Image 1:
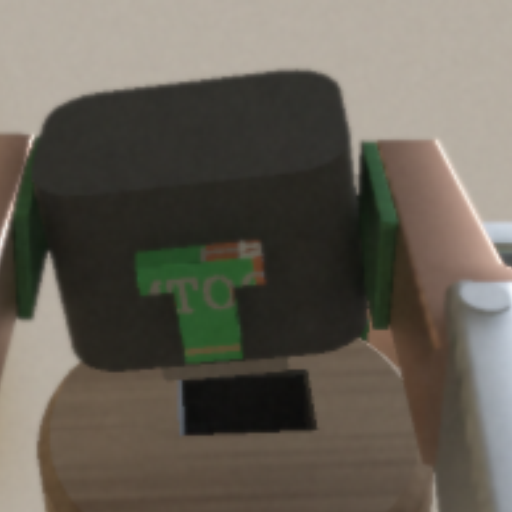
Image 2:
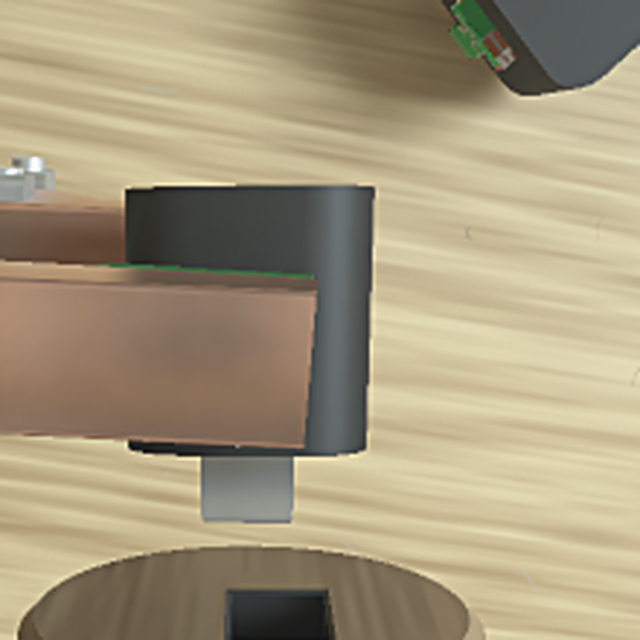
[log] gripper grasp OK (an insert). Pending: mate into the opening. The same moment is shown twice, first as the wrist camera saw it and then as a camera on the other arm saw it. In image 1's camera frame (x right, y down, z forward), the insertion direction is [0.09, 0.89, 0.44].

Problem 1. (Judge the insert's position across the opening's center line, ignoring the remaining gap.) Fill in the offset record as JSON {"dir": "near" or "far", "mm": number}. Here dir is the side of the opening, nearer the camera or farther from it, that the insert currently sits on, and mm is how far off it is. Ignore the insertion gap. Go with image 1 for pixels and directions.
{"dir": "near", "mm": 3.3}
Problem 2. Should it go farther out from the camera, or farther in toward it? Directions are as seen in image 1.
Farther out from the camera, 3.3 mm.
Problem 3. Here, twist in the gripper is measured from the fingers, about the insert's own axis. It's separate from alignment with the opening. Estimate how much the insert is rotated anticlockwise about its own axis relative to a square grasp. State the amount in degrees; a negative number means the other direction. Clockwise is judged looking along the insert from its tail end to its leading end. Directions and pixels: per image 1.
0
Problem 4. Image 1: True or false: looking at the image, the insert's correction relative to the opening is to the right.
True
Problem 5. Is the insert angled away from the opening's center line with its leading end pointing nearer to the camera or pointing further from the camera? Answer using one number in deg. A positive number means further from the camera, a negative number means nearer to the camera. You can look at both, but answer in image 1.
0
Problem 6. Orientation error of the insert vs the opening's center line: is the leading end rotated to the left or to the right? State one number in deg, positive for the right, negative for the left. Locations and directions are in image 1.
+5
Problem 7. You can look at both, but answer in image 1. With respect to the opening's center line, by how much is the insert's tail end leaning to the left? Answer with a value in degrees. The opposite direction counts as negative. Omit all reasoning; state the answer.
+5
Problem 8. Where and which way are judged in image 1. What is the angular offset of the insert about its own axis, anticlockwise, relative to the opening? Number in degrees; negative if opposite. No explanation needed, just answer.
-2
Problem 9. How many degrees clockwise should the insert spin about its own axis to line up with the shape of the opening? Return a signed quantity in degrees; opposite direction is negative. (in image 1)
-2
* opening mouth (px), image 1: (245, 401)
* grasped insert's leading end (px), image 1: (225, 352)
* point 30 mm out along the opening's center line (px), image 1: (236, 214)
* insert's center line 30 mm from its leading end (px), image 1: (192, 151)
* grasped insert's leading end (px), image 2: (249, 510)
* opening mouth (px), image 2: (278, 614)
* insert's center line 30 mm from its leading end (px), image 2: (252, 225)
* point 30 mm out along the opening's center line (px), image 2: (282, 340)
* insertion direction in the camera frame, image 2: [0.01, 0.95, 0.32]
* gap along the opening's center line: 11.3 mm
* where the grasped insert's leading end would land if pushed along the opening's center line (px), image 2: (248, 607)
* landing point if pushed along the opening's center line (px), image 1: (229, 419)
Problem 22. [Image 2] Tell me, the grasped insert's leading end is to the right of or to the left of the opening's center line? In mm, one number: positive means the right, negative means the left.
-3.3
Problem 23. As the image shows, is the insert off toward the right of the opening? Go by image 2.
No
